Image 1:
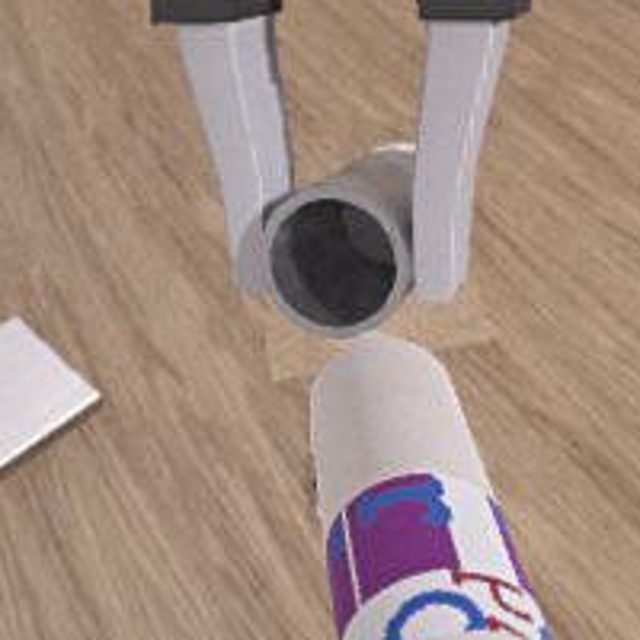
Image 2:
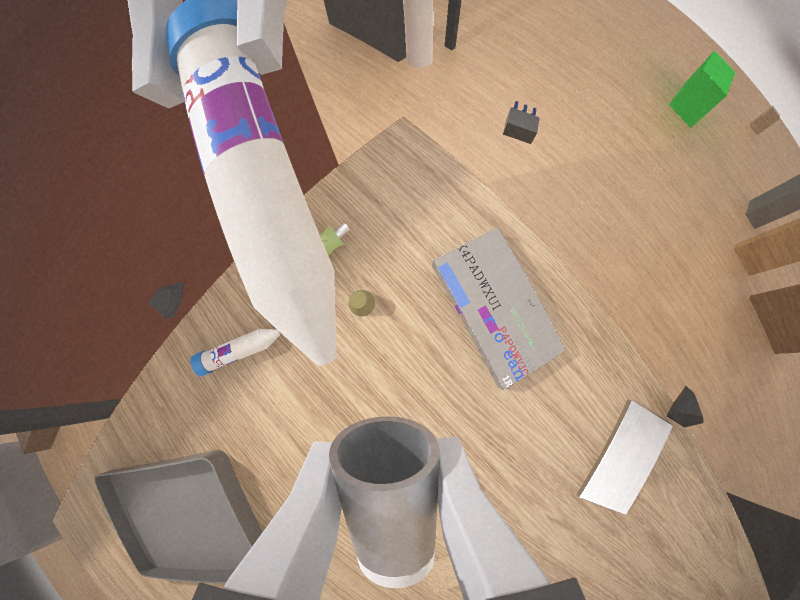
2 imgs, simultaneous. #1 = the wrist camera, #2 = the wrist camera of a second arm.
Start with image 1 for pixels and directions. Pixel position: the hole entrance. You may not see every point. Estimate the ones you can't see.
(332, 263)
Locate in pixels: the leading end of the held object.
(367, 345)
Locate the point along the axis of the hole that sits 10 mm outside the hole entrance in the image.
(316, 277)
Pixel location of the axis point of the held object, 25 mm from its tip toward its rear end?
(386, 423)
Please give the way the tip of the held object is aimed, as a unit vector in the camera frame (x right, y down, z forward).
[-0.25, -0.33, 0.91]
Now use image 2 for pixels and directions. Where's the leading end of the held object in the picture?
(327, 360)
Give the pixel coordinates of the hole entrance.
(383, 449)
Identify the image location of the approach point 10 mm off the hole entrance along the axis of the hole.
(380, 420)
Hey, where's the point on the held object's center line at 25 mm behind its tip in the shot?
(285, 268)
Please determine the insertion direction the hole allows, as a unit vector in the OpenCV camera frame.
[0.04, 0.95, 0.31]
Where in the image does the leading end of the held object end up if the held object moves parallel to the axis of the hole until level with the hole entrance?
(339, 432)
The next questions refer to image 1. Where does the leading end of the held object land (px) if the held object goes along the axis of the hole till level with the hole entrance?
(399, 305)
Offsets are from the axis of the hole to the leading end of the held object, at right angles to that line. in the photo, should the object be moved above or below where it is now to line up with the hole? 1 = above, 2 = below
1
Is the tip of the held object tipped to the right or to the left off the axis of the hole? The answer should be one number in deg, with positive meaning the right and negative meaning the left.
-20
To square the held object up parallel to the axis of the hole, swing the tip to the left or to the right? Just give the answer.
right
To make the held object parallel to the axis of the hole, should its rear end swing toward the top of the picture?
yes
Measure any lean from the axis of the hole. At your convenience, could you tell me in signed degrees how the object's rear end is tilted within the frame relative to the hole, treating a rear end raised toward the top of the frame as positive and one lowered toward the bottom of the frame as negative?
-9°
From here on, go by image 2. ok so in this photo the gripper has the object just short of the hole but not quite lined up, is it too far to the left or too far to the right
too far to the left
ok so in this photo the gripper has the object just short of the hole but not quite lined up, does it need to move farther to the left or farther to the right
farther to the right
